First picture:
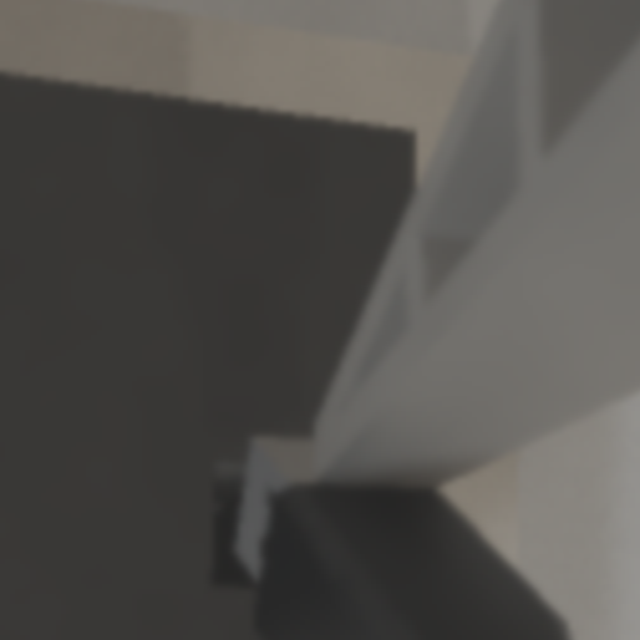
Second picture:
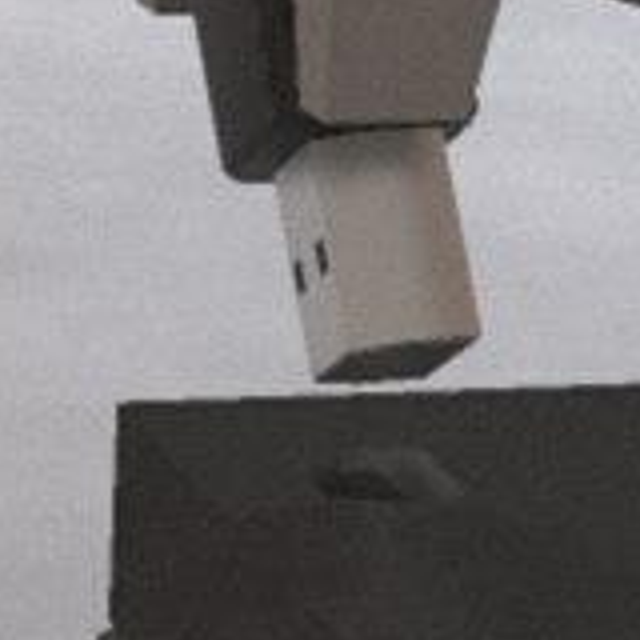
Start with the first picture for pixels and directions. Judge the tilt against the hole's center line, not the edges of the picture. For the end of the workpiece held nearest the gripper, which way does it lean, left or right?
right

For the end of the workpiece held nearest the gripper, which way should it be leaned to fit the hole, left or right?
left

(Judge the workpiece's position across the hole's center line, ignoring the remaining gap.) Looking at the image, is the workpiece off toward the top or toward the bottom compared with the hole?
It's off toward the top of the image.

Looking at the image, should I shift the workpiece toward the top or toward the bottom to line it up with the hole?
Shift it toward the bottom of the image.

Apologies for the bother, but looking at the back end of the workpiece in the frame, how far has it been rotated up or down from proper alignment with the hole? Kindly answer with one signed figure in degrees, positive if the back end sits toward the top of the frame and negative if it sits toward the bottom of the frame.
-33°
